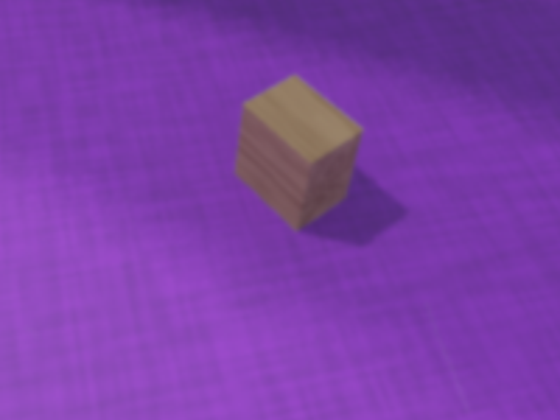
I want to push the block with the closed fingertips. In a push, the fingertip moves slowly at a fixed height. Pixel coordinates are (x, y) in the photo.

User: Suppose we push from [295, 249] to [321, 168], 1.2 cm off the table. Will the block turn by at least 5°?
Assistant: Yes
